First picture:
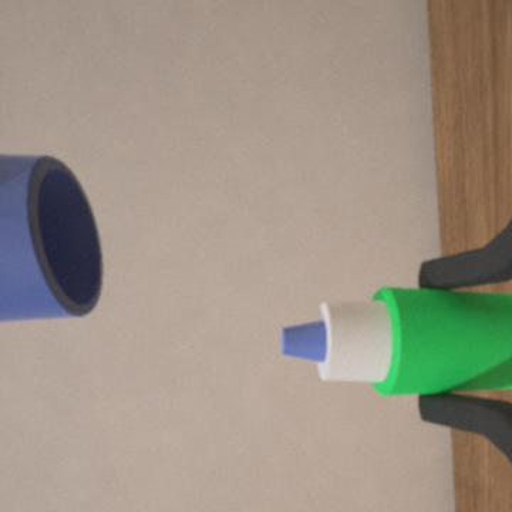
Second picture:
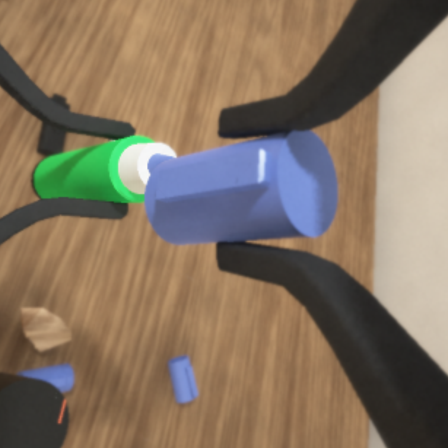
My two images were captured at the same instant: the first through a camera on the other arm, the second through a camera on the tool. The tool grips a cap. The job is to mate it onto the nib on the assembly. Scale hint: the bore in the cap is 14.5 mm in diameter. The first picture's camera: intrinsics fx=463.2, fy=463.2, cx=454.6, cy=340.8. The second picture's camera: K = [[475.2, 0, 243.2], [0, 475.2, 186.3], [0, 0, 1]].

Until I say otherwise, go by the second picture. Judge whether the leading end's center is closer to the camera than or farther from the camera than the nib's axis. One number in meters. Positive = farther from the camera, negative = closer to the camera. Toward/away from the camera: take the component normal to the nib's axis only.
-0.015

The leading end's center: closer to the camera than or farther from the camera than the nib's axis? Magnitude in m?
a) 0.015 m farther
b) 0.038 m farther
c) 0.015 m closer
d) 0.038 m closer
c

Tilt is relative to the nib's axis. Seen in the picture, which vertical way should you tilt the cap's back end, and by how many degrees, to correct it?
Down, 3.8°

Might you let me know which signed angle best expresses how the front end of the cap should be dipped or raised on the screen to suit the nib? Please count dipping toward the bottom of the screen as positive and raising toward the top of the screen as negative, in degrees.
-3.8°

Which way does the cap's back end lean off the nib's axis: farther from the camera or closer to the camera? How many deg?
Farther, 8.2°

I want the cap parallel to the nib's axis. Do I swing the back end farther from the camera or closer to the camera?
Closer
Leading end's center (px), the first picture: (72, 239)
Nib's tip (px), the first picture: (282, 341)
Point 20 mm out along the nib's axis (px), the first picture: (126, 341)
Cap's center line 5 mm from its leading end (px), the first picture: (15, 240)
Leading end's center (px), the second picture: (178, 201)
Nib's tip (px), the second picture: (172, 164)
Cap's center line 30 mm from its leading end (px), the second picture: (306, 182)
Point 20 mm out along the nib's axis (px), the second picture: (222, 157)
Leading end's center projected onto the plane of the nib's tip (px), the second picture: (123, 203)
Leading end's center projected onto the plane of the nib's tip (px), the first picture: (293, 256)

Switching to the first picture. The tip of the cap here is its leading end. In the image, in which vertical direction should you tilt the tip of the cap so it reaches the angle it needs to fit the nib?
Down

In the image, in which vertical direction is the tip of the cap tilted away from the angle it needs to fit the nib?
Up

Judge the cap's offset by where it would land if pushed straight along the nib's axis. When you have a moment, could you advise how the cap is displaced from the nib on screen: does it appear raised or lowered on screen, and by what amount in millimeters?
Raised, 12 mm

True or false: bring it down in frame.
True
